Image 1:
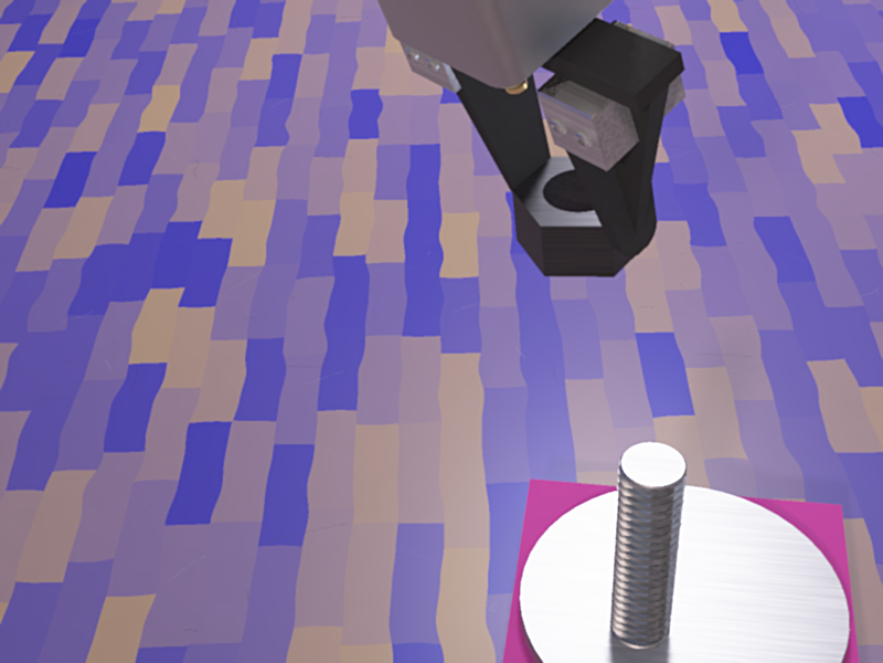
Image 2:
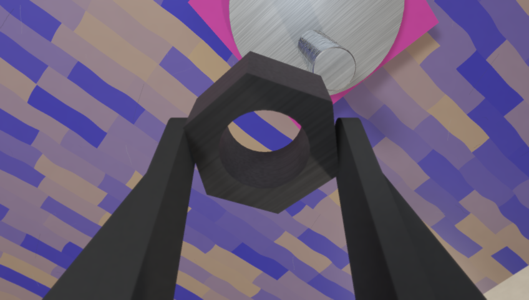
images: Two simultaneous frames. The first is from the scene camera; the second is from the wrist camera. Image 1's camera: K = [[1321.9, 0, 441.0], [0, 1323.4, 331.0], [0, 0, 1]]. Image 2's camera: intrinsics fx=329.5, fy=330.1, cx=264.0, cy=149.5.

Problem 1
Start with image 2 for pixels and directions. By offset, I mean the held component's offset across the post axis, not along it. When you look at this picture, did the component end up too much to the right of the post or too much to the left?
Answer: left
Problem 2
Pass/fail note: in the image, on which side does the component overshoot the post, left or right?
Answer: Left
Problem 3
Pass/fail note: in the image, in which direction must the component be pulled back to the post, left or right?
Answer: Right
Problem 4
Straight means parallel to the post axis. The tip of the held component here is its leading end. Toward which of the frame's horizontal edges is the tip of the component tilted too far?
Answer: Toward the top edge
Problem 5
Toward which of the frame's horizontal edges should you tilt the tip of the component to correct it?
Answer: Toward the bottom edge
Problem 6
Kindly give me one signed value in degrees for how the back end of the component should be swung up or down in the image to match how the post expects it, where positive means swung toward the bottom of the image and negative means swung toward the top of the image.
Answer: -5°
